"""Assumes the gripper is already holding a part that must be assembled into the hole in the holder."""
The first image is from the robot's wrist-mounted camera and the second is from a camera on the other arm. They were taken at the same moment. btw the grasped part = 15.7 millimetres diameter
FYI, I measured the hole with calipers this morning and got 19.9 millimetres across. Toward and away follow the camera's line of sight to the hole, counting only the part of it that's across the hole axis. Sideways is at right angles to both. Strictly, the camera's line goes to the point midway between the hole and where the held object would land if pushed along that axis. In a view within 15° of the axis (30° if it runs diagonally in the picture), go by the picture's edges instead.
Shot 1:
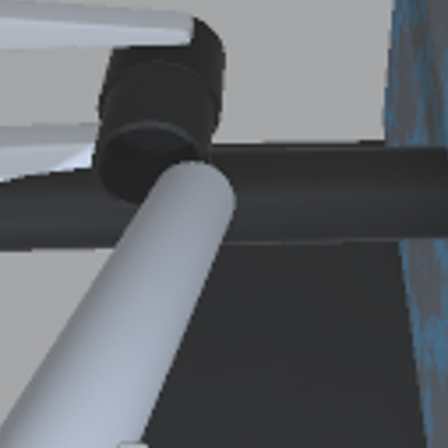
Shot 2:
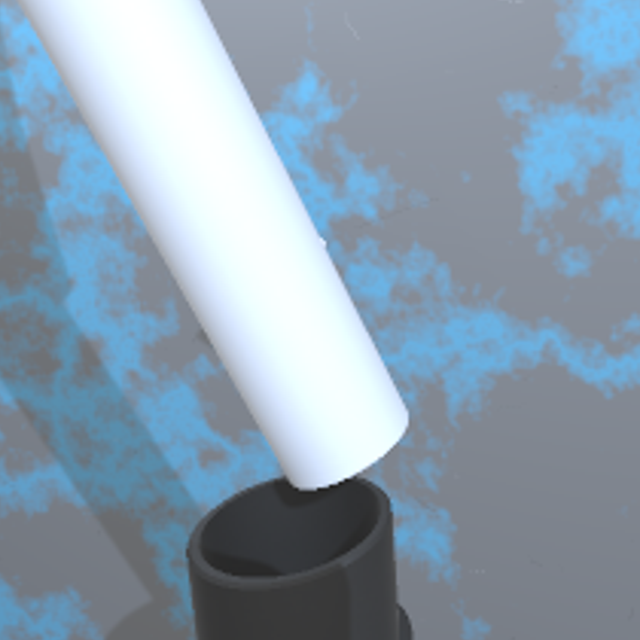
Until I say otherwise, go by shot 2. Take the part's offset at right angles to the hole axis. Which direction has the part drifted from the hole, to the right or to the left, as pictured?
It has drifted to the right.
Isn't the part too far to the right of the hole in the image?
Yes
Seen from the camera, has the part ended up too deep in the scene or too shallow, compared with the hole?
Too deep
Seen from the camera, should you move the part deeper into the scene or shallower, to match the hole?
Shallower
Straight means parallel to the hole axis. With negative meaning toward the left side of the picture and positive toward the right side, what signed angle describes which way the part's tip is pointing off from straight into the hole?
+21°
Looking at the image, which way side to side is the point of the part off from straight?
Right
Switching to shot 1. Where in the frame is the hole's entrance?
(150, 168)
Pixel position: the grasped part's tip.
(193, 200)
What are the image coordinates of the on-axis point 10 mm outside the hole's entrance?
(143, 204)
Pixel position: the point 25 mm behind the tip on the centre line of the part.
(161, 262)
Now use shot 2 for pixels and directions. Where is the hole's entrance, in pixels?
(292, 521)
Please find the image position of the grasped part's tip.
(349, 444)
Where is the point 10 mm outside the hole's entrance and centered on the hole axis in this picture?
(285, 442)
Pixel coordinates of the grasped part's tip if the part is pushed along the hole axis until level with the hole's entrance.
(352, 482)
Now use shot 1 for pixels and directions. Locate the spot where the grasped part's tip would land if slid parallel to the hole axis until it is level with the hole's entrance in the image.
(195, 181)
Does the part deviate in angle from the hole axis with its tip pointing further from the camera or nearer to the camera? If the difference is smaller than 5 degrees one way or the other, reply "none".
further
